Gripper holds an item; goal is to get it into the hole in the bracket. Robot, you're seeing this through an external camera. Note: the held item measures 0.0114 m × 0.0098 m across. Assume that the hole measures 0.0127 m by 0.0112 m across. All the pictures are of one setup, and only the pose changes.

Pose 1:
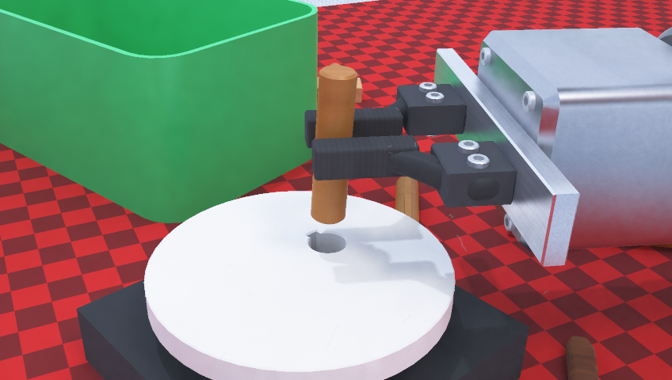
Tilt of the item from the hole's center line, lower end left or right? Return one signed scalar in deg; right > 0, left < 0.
-3

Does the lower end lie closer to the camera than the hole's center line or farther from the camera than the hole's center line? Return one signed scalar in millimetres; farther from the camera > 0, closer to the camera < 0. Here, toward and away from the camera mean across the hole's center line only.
-5.3
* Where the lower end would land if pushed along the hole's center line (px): [327, 251]
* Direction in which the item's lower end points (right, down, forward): [-0.07, 0.87, 0.48]

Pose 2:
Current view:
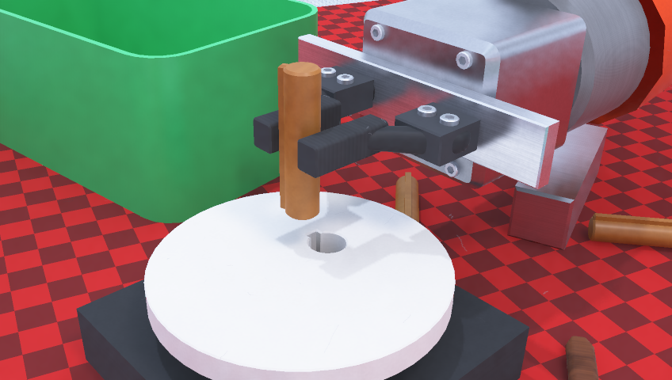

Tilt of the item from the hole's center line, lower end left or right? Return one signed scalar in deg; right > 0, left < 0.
0

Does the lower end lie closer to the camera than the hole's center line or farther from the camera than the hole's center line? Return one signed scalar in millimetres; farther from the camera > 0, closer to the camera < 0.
-3.3
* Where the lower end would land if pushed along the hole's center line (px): [302, 247]
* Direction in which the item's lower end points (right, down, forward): [-0.02, 0.88, 0.48]

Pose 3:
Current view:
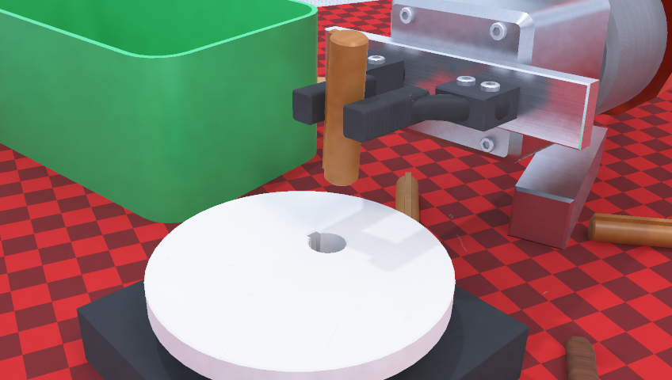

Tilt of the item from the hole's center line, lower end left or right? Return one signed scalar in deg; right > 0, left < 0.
-1

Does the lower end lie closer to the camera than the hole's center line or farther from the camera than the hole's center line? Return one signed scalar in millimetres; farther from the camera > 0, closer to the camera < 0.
3.0
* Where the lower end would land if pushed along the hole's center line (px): [339, 236]
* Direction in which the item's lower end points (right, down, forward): [-0.04, 0.82, 0.57]

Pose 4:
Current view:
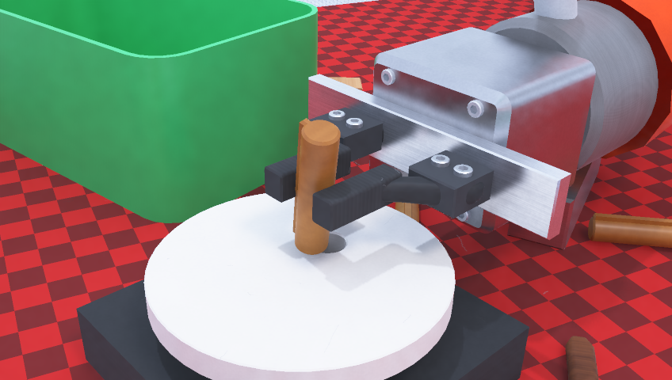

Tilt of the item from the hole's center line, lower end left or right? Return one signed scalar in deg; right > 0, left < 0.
-3

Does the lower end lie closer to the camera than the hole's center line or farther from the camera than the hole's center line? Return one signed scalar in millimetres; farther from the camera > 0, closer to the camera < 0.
-3.0
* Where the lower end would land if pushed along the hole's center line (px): [311, 247]
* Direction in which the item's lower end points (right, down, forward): [-0.08, 0.70, 0.71]

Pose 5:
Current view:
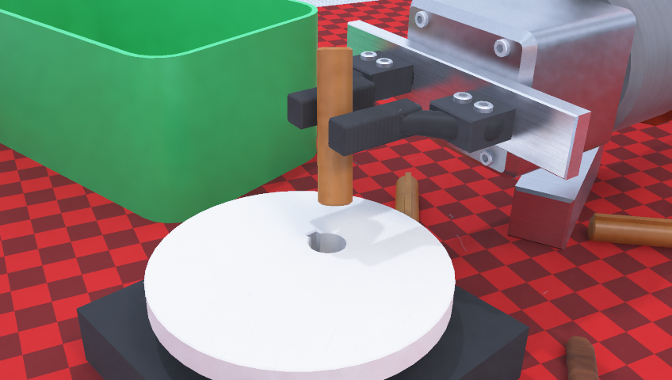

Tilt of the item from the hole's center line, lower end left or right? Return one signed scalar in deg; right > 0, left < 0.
2

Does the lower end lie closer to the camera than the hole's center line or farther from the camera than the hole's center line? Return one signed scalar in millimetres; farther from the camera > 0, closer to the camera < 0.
-3.8
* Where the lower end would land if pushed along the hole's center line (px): [334, 249]
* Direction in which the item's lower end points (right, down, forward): [0.01, 0.99, 0.15]

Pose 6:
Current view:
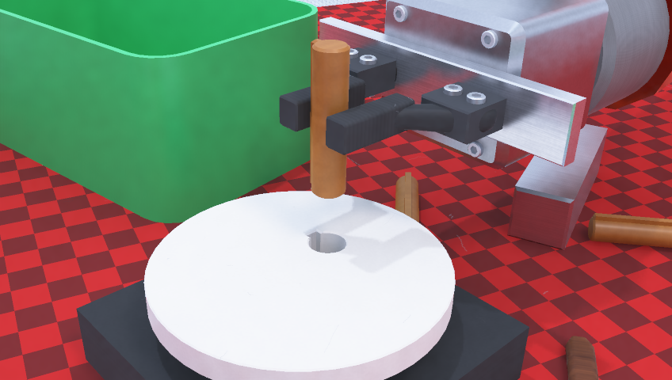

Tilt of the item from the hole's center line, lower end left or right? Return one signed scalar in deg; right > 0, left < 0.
0

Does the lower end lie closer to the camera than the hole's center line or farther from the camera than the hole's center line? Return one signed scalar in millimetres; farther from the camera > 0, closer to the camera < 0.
0.0
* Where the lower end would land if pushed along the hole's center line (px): [327, 241]
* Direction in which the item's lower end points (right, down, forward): [-0.02, 0.88, 0.48]

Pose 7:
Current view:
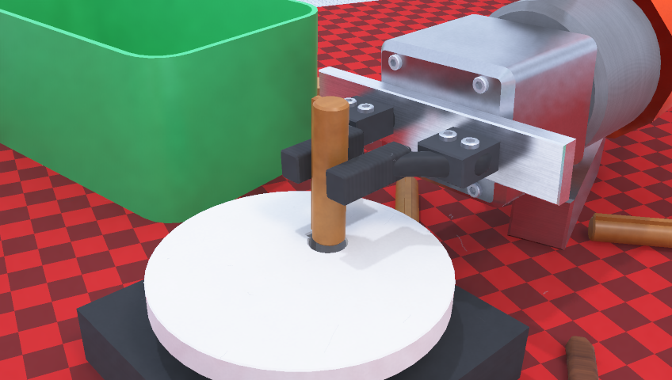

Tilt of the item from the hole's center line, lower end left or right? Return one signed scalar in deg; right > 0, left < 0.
0

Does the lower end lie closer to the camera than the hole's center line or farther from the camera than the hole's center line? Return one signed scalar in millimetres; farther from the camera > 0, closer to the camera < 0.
0.3
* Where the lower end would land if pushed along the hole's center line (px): [328, 241]
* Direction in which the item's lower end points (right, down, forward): [-0.02, 0.88, 0.48]
